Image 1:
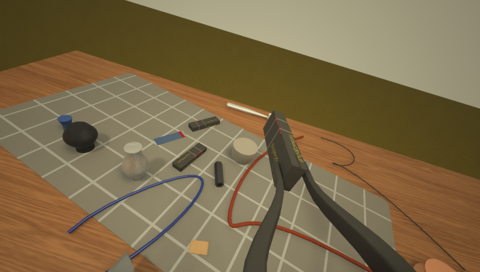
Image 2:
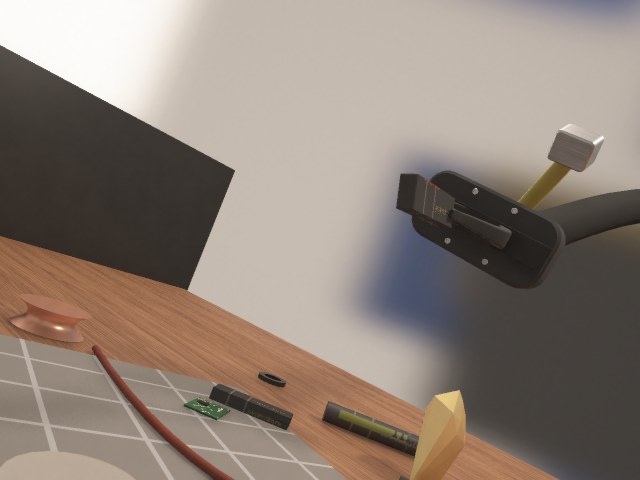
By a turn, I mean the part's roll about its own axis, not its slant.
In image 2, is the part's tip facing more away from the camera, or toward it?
Toward

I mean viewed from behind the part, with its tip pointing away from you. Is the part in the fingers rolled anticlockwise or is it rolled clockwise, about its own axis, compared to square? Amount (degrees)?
23.6° clockwise
